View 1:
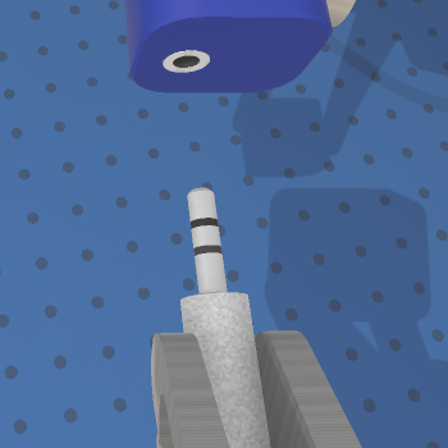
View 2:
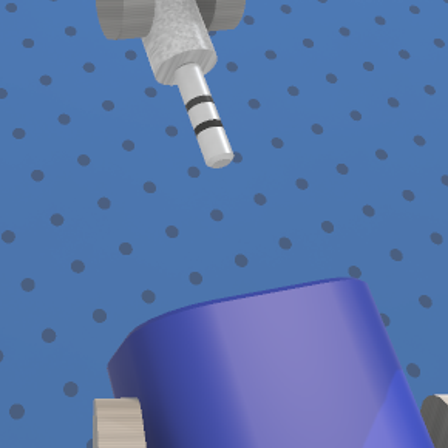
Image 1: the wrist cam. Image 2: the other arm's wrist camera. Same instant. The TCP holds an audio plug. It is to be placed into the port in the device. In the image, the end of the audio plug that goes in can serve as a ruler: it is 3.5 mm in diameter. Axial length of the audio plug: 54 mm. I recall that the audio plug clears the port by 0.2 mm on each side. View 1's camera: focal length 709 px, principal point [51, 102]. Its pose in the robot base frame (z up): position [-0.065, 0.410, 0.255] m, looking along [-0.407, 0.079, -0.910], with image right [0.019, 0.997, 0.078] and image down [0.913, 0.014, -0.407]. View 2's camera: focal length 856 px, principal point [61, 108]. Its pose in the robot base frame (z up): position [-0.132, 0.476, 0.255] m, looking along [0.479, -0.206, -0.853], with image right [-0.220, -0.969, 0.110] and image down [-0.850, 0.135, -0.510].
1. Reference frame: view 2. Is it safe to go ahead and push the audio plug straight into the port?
Yes. It's lined up and straight, so push it straight in.
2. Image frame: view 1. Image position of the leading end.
[200, 190]
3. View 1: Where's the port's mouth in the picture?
[186, 61]
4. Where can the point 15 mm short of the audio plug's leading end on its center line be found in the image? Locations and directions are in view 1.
[214, 306]
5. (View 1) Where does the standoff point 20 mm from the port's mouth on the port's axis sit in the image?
[201, 195]
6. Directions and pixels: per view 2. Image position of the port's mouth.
[275, 318]
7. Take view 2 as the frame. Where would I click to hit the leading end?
[221, 163]
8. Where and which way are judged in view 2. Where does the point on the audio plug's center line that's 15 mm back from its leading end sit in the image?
[183, 61]
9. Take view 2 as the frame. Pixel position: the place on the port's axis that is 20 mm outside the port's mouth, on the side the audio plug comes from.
[219, 157]
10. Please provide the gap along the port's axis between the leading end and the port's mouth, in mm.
19.3
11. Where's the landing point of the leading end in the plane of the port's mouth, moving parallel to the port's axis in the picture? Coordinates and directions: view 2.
[275, 318]
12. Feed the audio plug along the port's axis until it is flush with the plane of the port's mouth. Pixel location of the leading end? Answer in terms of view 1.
[185, 62]
